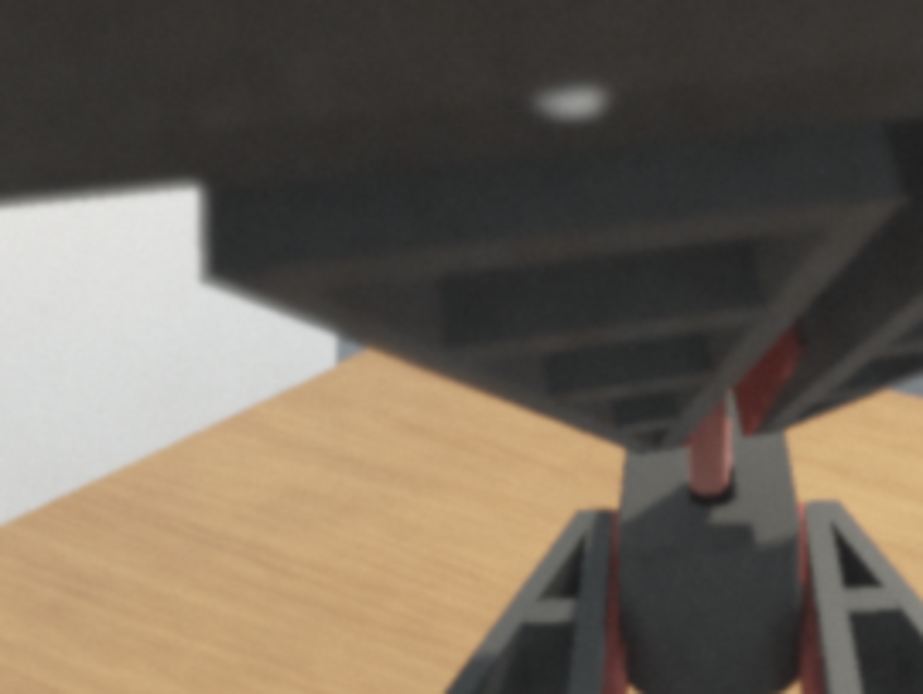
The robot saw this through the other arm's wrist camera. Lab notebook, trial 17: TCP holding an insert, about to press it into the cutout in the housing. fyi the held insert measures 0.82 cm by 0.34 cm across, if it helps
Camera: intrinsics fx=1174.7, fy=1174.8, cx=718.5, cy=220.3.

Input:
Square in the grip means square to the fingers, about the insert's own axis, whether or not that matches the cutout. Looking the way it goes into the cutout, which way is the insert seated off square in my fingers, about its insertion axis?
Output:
Clockwise
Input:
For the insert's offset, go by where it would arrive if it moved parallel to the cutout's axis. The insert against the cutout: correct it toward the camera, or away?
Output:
away
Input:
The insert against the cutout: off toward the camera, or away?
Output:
toward the camera
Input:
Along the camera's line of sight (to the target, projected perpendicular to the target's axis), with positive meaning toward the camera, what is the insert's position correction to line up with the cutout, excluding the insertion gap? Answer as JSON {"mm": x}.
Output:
{"mm": -1}
